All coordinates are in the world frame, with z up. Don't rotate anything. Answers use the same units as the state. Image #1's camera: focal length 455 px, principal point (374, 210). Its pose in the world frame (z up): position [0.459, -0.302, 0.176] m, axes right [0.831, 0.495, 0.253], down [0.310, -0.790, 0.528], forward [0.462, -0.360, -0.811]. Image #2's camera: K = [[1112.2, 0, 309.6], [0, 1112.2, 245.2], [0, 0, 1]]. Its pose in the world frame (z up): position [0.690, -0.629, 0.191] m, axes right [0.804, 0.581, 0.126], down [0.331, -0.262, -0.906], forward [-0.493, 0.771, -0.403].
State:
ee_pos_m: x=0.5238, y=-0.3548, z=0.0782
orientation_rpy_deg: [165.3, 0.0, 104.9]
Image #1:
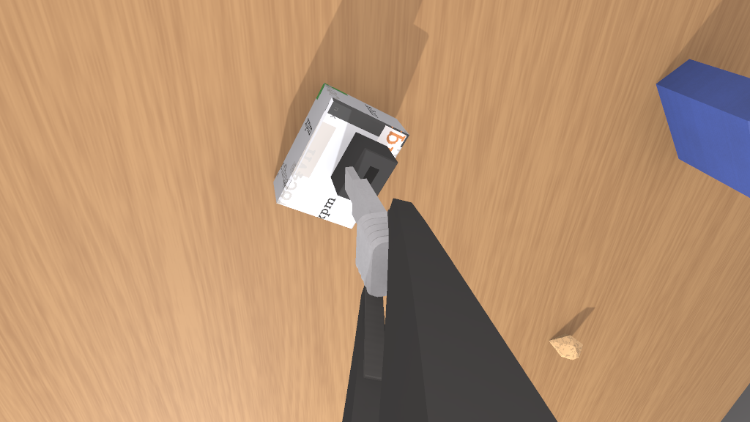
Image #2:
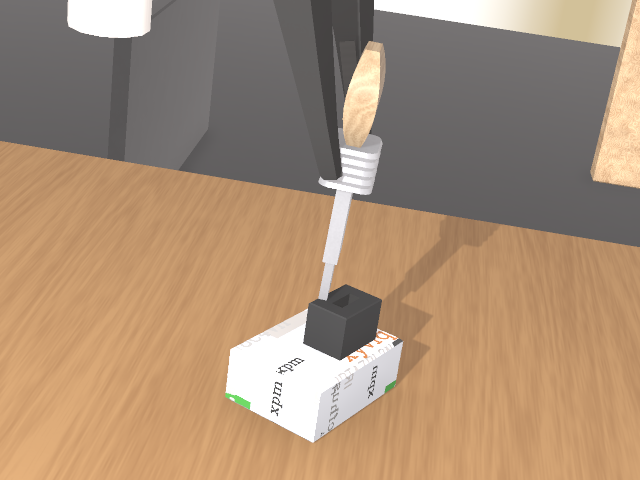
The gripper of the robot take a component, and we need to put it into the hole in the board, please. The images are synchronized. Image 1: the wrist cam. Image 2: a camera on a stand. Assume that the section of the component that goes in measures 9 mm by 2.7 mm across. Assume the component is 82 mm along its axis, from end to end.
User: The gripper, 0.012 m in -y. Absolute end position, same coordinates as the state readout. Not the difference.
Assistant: x=0.5238, y=-0.3668, z=0.0782
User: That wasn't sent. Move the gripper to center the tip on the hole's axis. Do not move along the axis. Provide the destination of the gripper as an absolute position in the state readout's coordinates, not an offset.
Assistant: x=0.5310, y=-0.3527, z=0.0782
